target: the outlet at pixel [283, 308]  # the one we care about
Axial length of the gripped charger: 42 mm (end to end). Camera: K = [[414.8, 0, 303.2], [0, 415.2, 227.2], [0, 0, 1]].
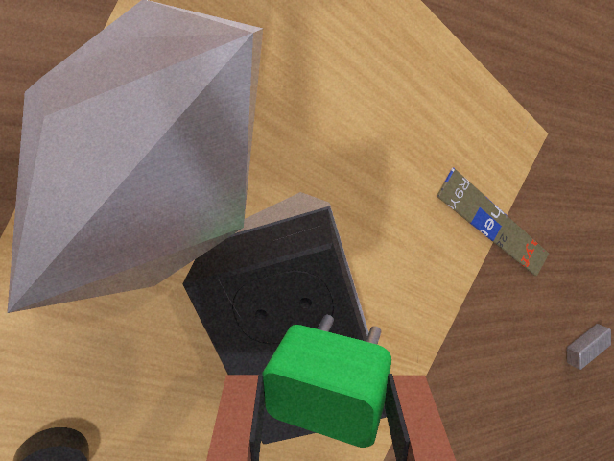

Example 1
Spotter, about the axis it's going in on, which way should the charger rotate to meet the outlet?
Counterclockwise
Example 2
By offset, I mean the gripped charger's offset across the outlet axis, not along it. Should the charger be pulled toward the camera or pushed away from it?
pulled
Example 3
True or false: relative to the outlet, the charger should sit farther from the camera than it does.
False
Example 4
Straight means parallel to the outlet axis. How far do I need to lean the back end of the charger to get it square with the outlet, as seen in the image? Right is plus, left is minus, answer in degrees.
21°
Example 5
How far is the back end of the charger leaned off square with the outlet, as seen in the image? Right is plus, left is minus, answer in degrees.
-21°
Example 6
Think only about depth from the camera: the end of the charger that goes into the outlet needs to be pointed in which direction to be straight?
Away from the camera
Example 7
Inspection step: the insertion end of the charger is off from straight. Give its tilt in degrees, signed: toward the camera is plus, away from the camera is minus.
4°
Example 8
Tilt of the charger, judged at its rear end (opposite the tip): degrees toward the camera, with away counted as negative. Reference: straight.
-4°
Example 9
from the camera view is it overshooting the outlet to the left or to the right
to the right
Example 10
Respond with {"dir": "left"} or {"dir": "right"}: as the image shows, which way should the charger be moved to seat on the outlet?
{"dir": "left"}
